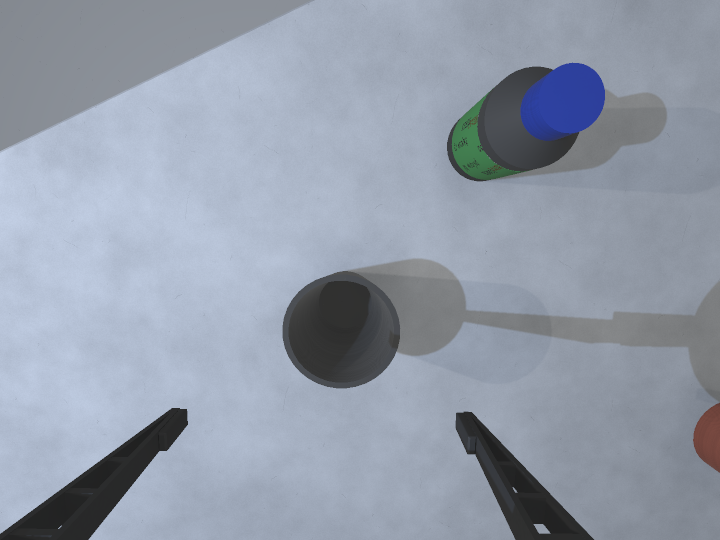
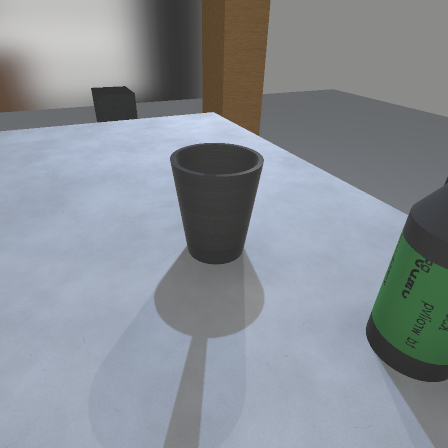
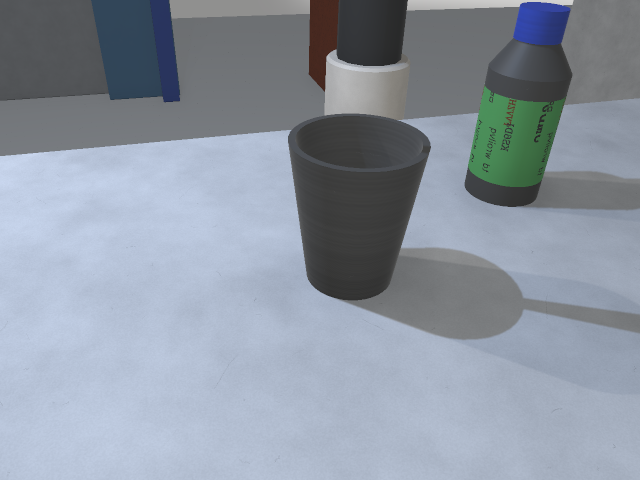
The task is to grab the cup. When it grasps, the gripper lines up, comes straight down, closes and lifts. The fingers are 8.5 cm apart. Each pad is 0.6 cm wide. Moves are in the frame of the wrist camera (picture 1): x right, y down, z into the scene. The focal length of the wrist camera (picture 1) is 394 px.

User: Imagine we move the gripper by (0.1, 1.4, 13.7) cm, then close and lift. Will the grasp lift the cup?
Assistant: No

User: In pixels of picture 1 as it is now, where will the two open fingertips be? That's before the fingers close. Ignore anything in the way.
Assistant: (280, 361) and (407, 362)

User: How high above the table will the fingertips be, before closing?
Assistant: 4.2 cm

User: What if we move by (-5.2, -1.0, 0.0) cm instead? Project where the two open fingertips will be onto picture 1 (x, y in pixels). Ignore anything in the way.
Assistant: (23, 385) and (292, 388)

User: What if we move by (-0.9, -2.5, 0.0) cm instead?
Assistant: (161, 339) and (428, 342)

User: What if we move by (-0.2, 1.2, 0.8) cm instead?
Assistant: (192, 443) and (444, 446)

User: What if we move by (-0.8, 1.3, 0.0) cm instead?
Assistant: (163, 457) and (431, 460)

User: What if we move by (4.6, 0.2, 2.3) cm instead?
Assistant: (336, 398) and (561, 401)

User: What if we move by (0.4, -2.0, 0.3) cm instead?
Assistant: (205, 353) and (466, 356)

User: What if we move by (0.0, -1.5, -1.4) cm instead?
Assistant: (166, 383) and (467, 387)

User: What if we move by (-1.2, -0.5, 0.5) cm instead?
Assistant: (158, 394) and (416, 397)
